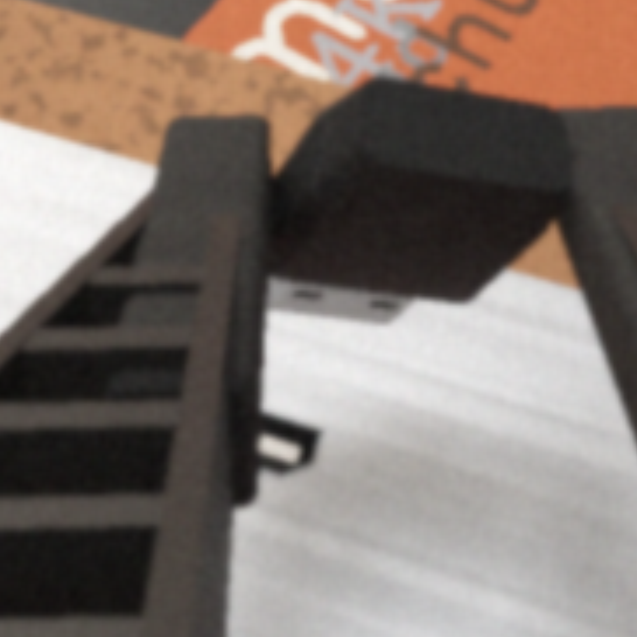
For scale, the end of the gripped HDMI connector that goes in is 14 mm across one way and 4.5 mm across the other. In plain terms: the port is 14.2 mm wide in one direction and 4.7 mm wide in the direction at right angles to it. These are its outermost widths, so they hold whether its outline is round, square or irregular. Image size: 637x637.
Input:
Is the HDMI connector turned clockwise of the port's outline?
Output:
No.
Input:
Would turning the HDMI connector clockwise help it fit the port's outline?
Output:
Yes.
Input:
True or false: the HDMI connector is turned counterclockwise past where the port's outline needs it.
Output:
True
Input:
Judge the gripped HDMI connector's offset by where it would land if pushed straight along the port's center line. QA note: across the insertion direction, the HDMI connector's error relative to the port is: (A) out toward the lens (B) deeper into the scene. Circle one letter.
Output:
B
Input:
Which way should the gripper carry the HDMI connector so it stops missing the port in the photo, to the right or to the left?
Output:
It should carry it to the left.
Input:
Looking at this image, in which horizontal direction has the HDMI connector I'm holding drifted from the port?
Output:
To the right.
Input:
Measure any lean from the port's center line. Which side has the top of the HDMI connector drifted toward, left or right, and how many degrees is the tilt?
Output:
Right, 19°
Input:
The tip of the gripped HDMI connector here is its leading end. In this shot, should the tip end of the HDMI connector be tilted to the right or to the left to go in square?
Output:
It should be tilted to the right.
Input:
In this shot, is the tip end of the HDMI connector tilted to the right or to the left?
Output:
It's tilted to the left.
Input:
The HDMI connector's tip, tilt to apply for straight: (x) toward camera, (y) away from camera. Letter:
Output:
x
